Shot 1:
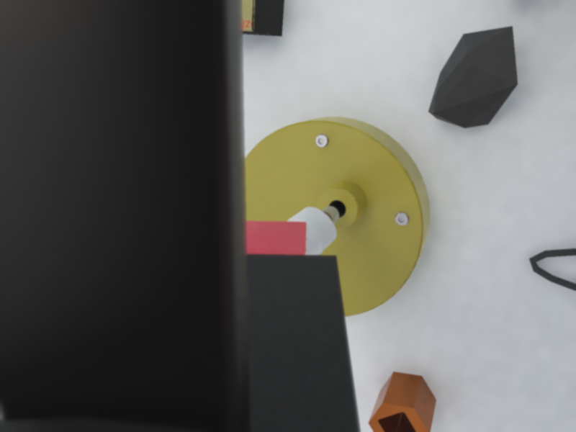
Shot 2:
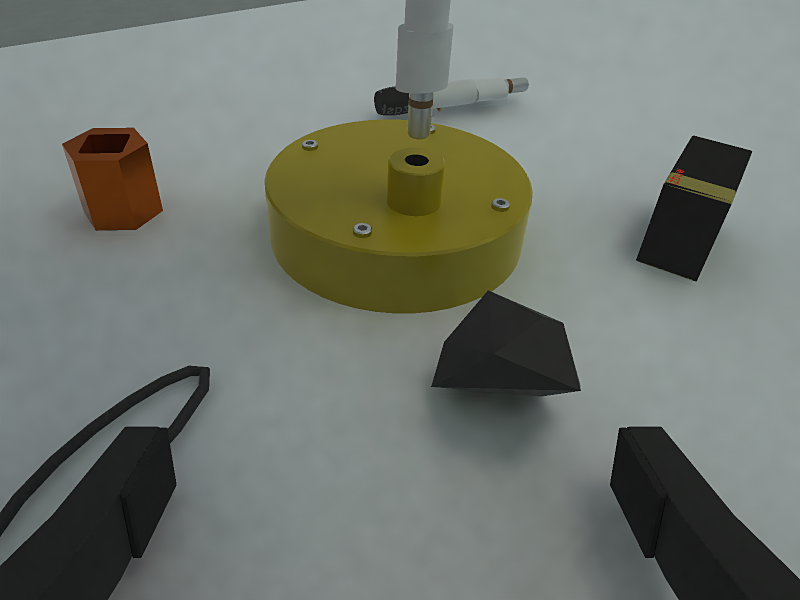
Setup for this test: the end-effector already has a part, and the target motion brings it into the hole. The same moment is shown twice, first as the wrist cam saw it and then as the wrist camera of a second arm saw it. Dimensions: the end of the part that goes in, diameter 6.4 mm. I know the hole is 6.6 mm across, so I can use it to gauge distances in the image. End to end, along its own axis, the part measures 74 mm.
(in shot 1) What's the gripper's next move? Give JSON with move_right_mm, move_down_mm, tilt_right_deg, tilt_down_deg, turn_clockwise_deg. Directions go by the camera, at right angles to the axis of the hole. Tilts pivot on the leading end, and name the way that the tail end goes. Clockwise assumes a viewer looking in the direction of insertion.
{"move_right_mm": 0.0, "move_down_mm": 0.0, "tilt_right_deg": 0, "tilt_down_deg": 0, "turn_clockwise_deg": 0}
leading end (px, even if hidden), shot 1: [331, 214]
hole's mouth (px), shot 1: [337, 209]
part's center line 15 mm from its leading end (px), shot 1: [317, 225]
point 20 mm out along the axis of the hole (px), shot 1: [320, 223]
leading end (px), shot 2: [418, 134]
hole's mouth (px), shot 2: [416, 160]
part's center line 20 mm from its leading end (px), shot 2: [423, 61]
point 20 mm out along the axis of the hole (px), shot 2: [421, 91]
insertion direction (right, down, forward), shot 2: [-0.04, 0.77, 0.64]
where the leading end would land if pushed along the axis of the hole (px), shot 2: [416, 160]
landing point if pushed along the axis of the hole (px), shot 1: [337, 209]
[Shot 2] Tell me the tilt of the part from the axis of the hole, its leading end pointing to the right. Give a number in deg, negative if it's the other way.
0
